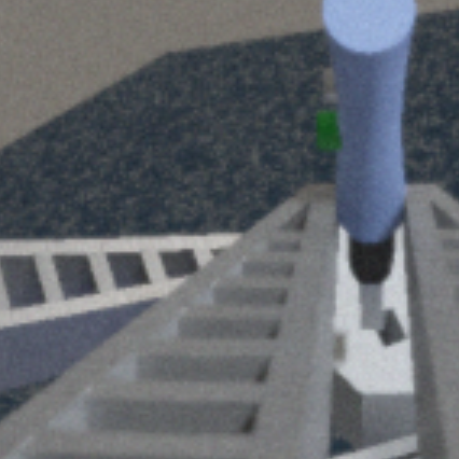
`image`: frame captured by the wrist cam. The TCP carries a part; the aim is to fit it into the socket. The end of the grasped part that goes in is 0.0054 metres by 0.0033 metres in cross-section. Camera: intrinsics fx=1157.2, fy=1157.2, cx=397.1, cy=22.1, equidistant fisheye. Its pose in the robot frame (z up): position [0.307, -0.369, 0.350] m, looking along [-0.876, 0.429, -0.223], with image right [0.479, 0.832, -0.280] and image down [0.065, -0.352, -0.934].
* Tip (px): (371, 313)
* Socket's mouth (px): (387, 327)
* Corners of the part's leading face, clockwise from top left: (360, 297), (382, 297), (383, 330), (360, 330)
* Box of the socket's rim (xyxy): [368, 306, 407, 347]
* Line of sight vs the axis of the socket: 25.2°
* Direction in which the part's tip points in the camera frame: [-0.01, 0.65, 0.76]
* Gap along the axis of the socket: 14.9 mm
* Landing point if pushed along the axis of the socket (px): (372, 354)
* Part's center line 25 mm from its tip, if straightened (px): (370, 228)

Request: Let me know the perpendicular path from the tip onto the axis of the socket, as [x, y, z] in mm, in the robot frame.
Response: [-1.8, 4.7, 2.1]

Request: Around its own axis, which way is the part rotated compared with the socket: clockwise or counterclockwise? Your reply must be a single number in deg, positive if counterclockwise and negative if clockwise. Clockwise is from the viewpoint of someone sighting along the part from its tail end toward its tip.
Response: -22.2

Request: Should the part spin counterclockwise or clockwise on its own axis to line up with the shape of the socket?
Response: Counterclockwise

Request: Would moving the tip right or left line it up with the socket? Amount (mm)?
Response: 2.5 mm right

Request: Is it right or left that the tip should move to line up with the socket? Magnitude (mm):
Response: 2.5 mm right

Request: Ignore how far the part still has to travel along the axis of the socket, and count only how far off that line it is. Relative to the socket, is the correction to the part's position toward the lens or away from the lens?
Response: Away from the lens

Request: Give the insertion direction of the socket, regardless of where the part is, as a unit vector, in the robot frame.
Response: [-0.63, 0.09, -0.77]

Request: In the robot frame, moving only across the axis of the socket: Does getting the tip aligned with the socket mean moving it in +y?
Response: Yes
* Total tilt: 0.0°
